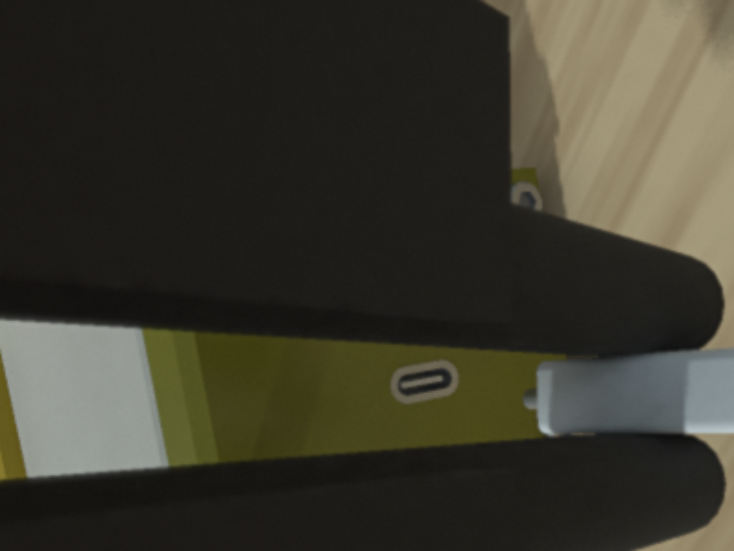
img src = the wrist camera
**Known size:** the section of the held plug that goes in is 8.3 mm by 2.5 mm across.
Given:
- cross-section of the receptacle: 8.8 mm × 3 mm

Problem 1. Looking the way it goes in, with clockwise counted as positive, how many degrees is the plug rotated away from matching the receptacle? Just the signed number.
+10
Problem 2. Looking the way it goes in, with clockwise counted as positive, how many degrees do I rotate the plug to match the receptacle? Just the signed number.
-10
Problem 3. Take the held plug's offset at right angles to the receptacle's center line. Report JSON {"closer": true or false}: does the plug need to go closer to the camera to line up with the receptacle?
{"closer": false}
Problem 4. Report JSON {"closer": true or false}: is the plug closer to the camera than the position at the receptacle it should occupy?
{"closer": true}
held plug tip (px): [549, 398]
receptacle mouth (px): [425, 381]
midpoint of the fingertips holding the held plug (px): [648, 394]
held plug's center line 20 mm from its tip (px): [660, 394]
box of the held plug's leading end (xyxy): [522, 388, 576, 409]
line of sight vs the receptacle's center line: 31°
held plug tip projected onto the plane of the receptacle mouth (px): [417, 404]
